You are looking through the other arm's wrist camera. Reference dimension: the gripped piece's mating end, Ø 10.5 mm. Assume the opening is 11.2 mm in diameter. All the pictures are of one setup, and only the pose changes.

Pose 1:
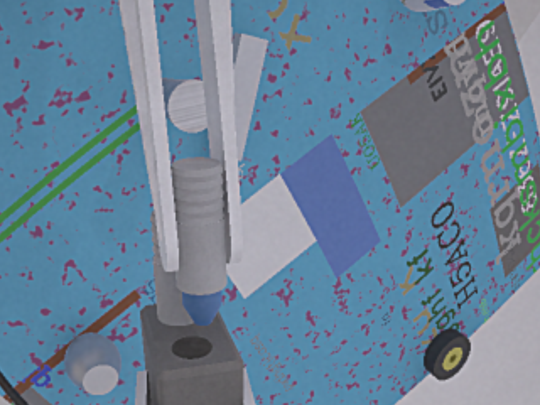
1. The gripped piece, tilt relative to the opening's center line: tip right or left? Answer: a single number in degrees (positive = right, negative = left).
0
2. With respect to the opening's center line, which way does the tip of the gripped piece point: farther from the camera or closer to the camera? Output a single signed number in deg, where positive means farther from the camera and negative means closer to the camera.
0
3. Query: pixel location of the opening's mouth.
[191, 347]
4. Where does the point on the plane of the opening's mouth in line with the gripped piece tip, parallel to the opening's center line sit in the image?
[203, 338]

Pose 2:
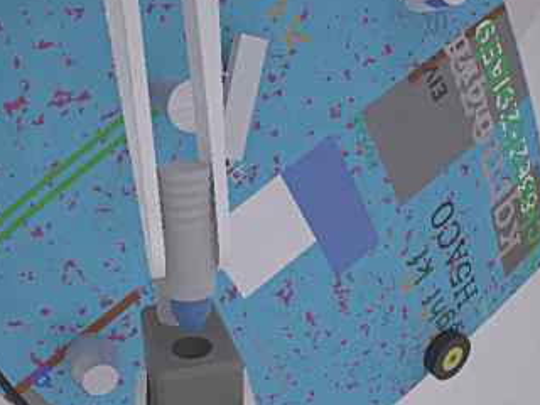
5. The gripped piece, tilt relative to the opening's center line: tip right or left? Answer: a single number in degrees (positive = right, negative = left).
0
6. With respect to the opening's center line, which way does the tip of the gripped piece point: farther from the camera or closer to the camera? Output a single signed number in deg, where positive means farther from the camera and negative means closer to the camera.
0
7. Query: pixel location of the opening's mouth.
[191, 347]
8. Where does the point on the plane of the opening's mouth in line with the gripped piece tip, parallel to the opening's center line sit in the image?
[192, 347]

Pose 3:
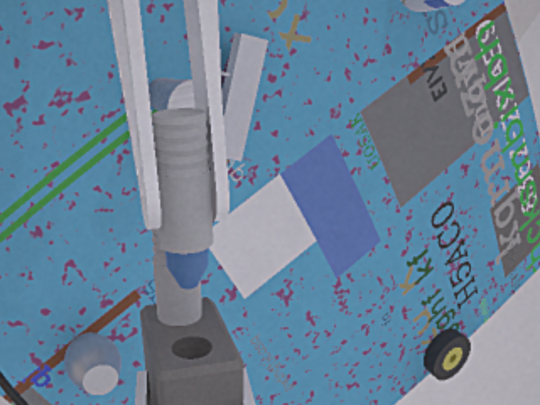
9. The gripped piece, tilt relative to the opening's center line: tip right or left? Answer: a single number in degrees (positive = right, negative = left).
0
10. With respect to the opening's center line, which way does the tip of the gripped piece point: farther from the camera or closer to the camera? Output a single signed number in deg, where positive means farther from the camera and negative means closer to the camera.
0
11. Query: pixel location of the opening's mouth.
[191, 347]
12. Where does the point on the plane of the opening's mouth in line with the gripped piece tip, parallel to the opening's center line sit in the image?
[191, 347]

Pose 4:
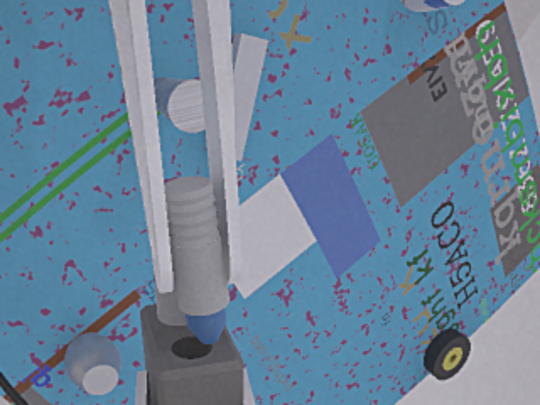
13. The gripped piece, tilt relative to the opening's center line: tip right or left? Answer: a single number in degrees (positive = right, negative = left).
+6
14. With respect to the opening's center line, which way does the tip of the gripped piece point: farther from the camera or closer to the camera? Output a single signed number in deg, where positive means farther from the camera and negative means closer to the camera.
+1
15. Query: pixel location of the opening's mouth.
[191, 347]
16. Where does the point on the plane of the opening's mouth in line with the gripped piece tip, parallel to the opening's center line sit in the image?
[209, 345]

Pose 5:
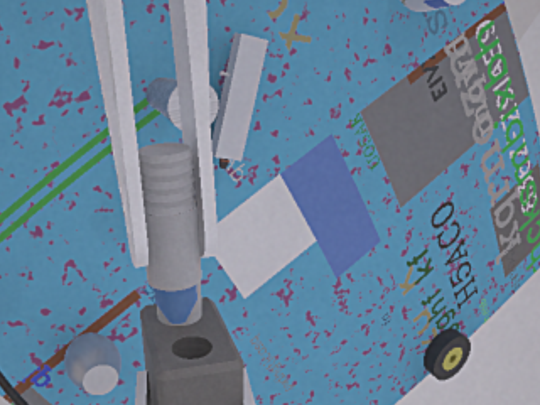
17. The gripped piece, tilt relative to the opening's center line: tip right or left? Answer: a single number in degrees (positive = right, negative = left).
+1
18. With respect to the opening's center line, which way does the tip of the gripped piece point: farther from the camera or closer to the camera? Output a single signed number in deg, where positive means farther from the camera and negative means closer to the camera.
0
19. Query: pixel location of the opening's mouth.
[191, 347]
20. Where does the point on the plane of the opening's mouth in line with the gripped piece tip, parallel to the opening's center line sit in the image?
[180, 358]

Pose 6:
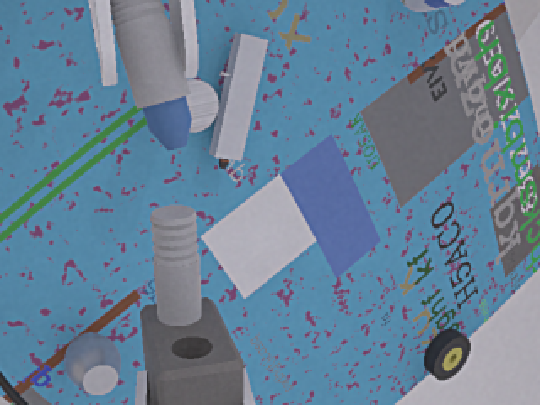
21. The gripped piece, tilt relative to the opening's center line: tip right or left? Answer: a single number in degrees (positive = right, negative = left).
+12
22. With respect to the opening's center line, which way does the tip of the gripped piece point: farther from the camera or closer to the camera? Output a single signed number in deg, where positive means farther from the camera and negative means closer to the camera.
-7
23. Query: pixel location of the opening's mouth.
[191, 347]
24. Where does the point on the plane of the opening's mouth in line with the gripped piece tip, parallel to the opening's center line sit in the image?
[188, 337]

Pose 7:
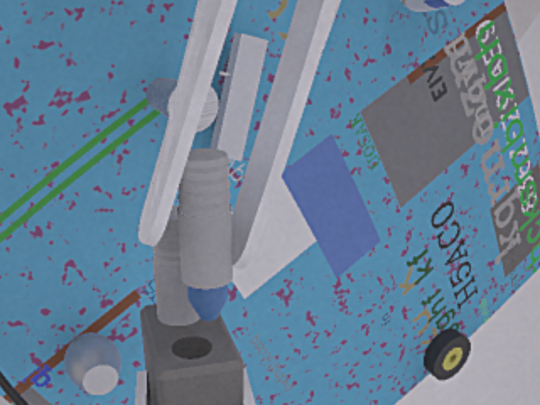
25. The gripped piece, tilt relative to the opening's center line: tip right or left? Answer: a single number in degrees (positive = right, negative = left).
0
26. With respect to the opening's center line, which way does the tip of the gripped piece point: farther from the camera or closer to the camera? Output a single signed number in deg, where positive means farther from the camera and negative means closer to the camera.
0
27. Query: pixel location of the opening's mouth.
[191, 347]
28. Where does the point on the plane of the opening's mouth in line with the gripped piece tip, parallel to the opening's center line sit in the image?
[209, 342]

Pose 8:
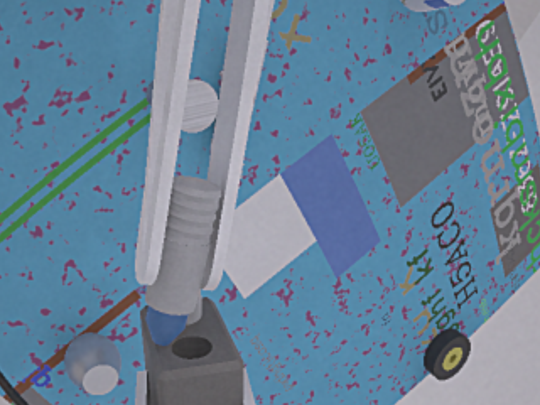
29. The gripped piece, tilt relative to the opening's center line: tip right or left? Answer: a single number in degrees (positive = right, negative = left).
-15
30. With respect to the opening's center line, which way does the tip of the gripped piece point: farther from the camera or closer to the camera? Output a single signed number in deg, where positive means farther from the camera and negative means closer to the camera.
-2
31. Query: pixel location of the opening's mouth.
[191, 347]
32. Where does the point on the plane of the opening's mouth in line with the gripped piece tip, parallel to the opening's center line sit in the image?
[162, 350]
